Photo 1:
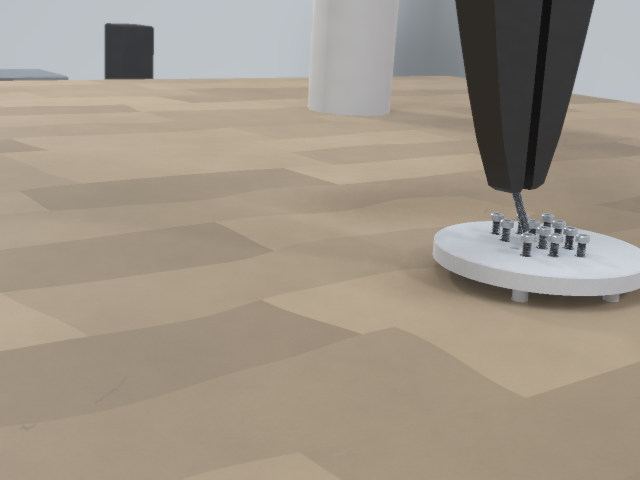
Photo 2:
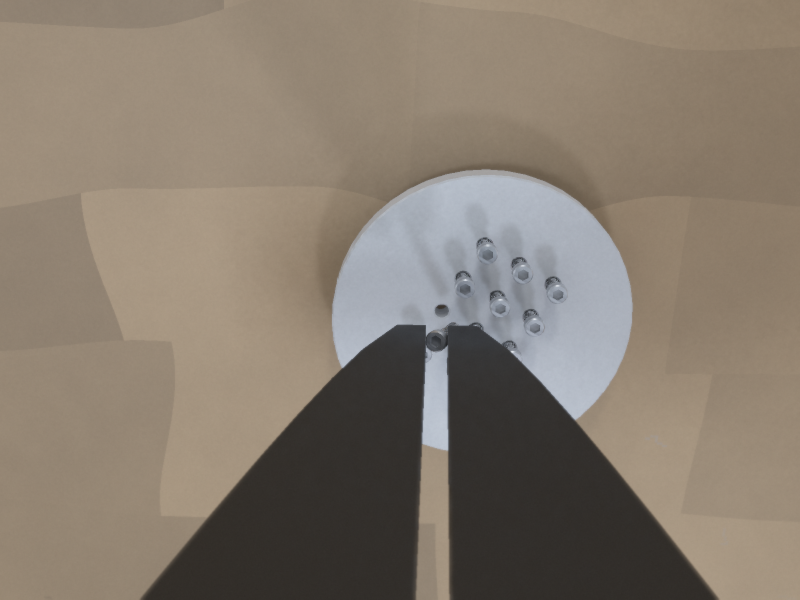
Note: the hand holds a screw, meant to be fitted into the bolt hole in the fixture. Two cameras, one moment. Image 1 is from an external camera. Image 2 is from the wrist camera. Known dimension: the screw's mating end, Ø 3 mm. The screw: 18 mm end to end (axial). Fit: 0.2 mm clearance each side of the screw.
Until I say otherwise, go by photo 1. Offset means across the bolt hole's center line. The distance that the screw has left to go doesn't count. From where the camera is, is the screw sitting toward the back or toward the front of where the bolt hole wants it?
back
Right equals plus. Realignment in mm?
-3 mm
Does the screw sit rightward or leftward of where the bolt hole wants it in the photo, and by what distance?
Rightward, 3 mm
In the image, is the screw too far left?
No
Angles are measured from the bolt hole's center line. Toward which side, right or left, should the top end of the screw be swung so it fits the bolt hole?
right
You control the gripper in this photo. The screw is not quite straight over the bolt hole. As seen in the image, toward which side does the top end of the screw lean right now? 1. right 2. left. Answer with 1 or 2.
2
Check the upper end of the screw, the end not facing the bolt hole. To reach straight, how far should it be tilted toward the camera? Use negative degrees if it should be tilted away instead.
-6°
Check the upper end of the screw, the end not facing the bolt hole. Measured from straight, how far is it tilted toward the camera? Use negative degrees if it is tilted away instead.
6°
